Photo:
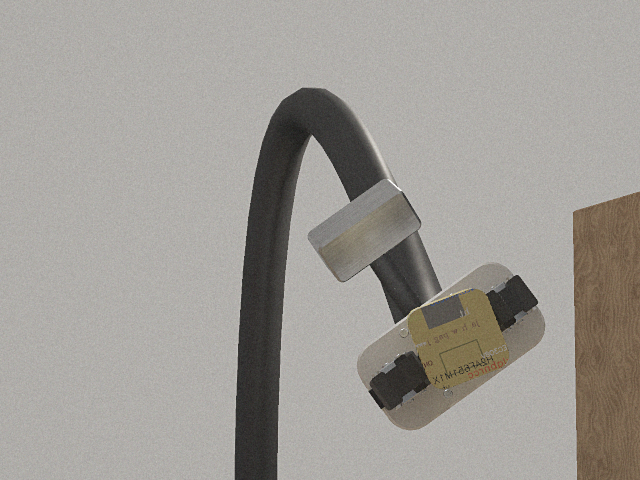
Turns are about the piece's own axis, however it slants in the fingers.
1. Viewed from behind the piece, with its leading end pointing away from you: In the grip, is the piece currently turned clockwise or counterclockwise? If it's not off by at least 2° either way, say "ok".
counterclockwise

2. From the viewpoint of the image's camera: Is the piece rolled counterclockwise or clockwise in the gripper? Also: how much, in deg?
14° clockwise

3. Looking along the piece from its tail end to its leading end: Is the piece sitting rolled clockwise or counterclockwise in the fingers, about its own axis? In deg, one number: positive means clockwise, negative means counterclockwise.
-14

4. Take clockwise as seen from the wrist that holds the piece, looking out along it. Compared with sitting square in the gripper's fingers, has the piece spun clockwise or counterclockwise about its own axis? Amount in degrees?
14° counterclockwise
